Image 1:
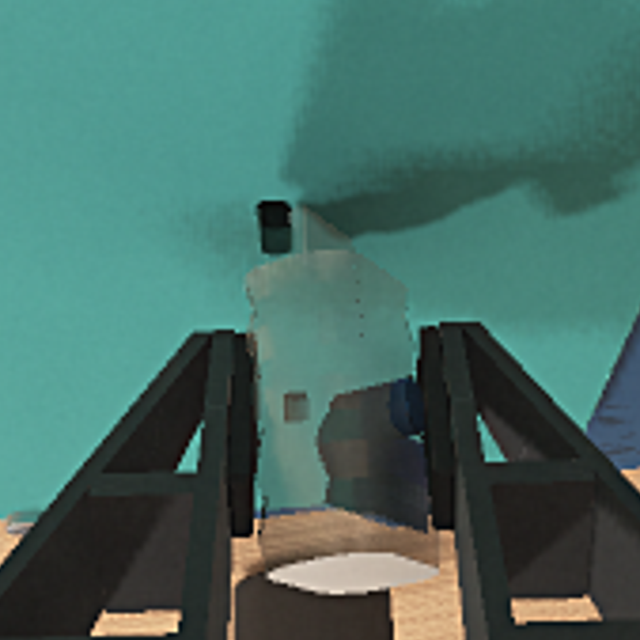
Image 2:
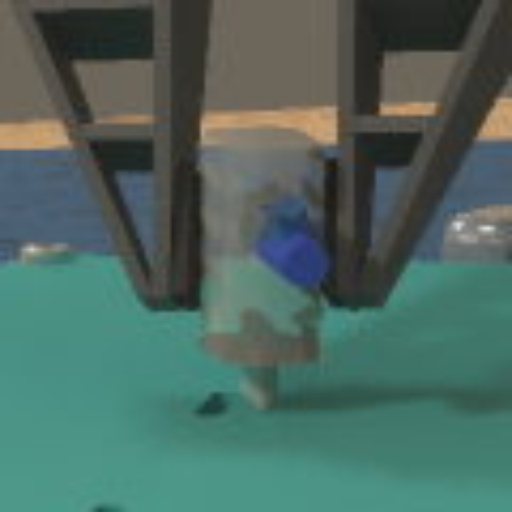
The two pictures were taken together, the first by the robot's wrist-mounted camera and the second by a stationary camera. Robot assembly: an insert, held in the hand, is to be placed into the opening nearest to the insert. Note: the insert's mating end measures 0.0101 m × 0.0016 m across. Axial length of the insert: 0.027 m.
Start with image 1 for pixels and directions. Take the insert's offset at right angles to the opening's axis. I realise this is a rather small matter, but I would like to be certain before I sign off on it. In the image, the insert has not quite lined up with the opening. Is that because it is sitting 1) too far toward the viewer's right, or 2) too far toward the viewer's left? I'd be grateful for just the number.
1
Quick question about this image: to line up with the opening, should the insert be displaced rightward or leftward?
It should be displaced leftward.
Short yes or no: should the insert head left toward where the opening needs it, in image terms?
Yes
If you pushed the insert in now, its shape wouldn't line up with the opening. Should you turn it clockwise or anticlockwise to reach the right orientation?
Turn it clockwise.
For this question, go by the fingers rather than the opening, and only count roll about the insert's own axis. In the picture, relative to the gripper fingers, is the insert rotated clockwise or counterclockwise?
It's rotated counterclockwise.
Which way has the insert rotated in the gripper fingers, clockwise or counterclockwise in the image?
Counterclockwise
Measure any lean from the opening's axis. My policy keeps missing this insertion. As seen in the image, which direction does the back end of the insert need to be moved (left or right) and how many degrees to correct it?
Left, 2 degrees
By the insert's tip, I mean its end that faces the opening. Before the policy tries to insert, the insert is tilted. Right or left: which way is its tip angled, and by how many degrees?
Left, 2 degrees
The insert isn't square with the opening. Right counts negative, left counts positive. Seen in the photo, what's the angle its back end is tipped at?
-2°
